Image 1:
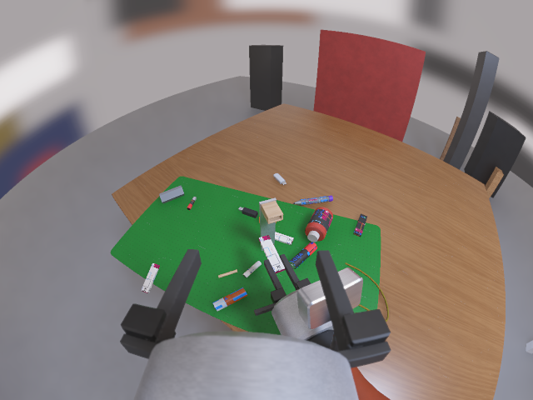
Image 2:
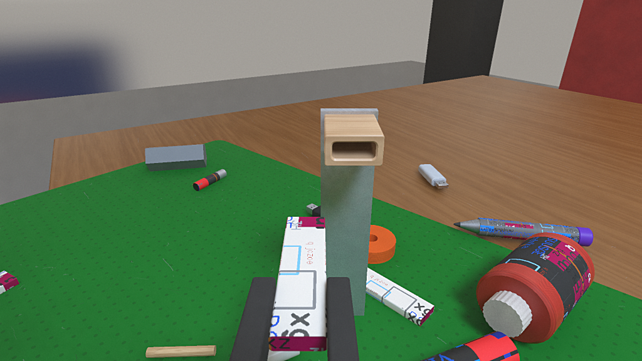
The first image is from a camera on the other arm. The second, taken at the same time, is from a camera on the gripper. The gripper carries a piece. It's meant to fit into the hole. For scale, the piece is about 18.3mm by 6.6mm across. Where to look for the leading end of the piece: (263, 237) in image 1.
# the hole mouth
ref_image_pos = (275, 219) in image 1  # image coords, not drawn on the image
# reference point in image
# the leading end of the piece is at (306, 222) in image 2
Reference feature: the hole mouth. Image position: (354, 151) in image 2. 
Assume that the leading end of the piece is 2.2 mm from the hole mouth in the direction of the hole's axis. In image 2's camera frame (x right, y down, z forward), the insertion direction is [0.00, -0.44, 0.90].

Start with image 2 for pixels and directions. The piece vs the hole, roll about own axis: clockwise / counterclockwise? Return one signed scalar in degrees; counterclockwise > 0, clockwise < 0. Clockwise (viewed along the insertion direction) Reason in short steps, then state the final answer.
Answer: Across its leading end, its midline runs from (287, 222) to (325, 222)
Matched to the hole, that would run from (287, 222) to (325, 222)
So it's rolled about 0°
So: 0
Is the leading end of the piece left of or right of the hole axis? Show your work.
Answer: Leading end at (306, 222), hole at (354, 151)
Gap along the axis ≈ 2.2 mm
Pushed straight in, it lands at (306, 220)
Its miss has a component of 50.7 px left
Scale that way ≈ 2.14 px/mm
Offset = 50.7 / 2.14 = 23.7 mm
So: Left
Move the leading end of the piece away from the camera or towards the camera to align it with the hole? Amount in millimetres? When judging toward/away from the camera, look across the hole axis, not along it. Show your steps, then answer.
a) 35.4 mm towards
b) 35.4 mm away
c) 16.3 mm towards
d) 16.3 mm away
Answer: Image 2: leading end at (306, 222), hole at (354, 151)
Image 1: leading end at (263, 237), hole at (275, 219)
Let g be the gap along the axis, d the offset away from image 2's camera, and s the offset to the right in image 2
s ≈ -23.7 mm
In image 2 it looks 28.6 mm out along the axis: 0.38 g + 0.91 d + 0.18 s = 28.6
In image 1 it looks 17.7 mm out along the axis: 0.8 g + 0.58 d + 0.18 s = 17.7
Solving: g = 1.8 mm, d = 35.4 mm
So: a
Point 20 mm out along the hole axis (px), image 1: (280, 228)
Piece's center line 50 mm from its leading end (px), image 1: (274, 261)
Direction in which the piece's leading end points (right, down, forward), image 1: [-0.36, -0.63, 0.68]
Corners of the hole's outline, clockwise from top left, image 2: (332, 142), (376, 142), (375, 159), (331, 159)
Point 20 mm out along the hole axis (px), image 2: (358, 169)
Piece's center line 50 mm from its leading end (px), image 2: (301, 297)
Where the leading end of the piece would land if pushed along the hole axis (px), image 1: (263, 236)
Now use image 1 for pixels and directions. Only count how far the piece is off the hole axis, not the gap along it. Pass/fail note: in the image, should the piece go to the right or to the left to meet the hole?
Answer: To the right
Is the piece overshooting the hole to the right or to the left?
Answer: left
